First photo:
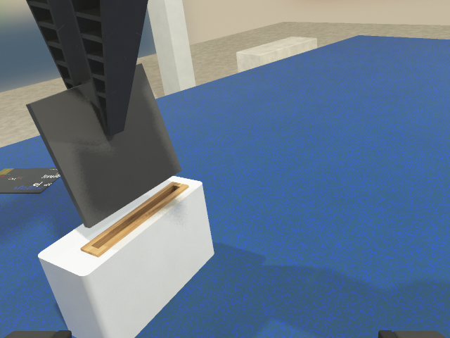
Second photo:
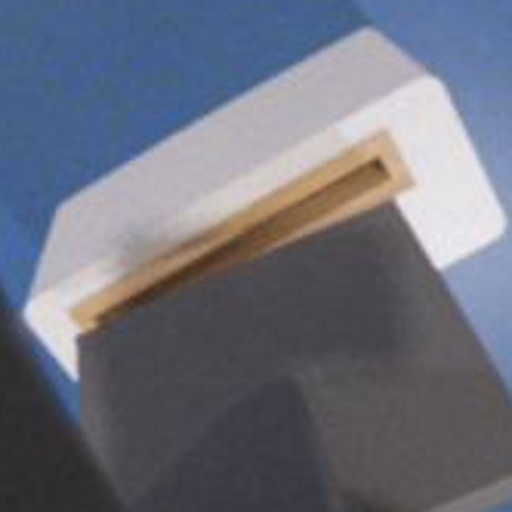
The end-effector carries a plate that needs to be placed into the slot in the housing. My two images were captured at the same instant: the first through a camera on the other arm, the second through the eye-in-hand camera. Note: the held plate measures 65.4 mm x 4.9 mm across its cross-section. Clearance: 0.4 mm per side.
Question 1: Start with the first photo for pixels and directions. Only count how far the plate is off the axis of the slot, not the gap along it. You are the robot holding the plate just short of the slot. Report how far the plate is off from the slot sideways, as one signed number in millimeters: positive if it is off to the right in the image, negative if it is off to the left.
+1.1 mm
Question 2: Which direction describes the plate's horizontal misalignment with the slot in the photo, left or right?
Right
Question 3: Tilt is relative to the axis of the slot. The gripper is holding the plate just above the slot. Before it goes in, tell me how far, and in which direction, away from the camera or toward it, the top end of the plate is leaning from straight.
10 degrees, away from the camera
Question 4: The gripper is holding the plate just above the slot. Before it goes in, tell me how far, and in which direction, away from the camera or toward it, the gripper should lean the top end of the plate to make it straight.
10 degrees, toward the camera
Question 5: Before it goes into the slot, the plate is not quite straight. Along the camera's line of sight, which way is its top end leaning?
Away from the camera
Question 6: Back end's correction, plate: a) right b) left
a
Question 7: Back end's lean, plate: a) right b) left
b
